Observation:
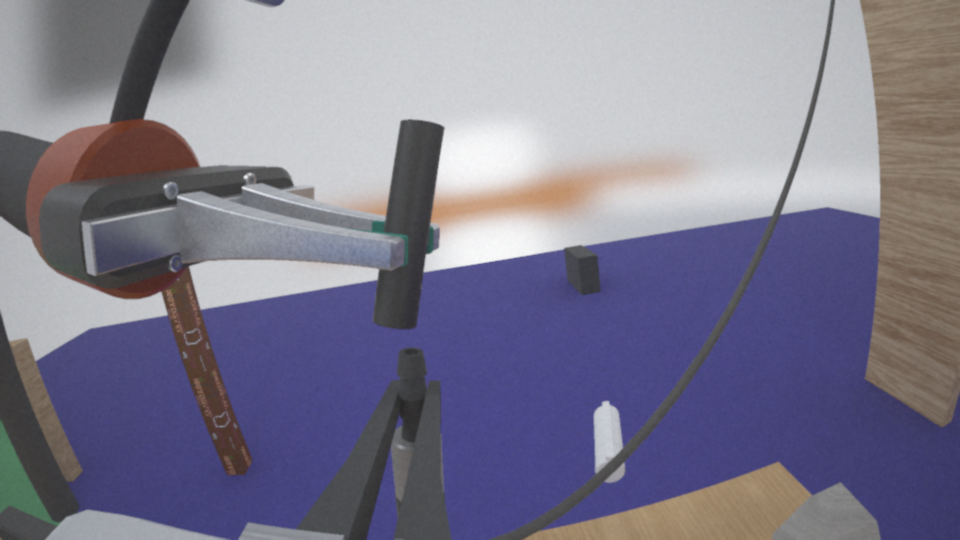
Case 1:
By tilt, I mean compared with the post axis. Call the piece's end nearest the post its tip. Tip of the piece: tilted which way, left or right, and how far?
9° to the left

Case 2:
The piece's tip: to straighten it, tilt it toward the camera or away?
Away, by 7°.

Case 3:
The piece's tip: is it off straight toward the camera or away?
Toward, by 7°.

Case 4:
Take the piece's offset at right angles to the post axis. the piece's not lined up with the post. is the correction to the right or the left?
to the right

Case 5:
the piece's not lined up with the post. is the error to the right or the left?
to the left

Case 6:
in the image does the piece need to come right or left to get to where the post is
right
